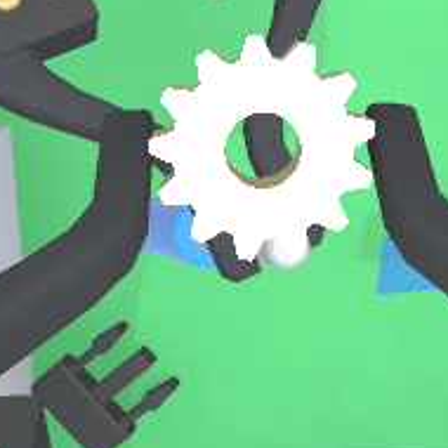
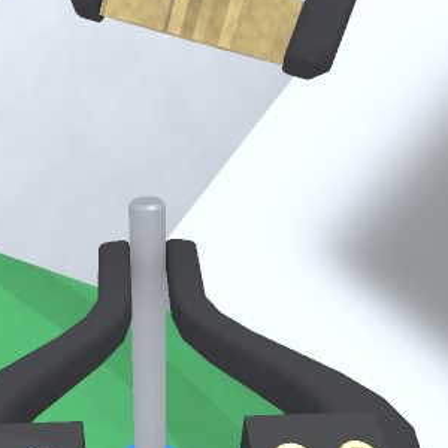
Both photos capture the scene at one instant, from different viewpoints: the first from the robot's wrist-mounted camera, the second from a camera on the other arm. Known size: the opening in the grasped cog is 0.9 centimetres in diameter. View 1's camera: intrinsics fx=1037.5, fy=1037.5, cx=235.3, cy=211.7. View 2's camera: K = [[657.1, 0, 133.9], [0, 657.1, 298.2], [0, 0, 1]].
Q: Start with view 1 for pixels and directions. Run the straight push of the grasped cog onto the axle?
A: No. Swing the grasped cog's rear end 12° right and 10° up in the image, pivoting on its leading end. Shift the grasped cog 0.013 m right and 0.015 m down in the image. Then push it straight on.
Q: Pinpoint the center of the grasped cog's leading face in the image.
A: [260, 141]
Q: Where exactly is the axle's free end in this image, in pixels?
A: [290, 247]
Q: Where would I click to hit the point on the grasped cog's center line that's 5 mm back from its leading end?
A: [262, 147]
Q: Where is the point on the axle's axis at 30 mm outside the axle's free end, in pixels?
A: [358, 258]
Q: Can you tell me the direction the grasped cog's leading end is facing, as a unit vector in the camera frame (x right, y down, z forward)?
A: [-0.02, -0.20, 0.98]
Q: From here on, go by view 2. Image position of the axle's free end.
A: [147, 200]
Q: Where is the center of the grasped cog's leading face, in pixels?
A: [192, 40]
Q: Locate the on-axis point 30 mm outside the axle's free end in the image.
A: [145, 22]
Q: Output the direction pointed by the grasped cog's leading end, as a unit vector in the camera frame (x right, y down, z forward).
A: [-0.25, 0.90, 0.36]
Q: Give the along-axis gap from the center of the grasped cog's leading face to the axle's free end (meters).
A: 0.029 m
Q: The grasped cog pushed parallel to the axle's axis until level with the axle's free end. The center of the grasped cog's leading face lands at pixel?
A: [188, 237]
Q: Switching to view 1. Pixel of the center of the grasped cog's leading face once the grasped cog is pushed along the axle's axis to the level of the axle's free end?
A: [210, 151]
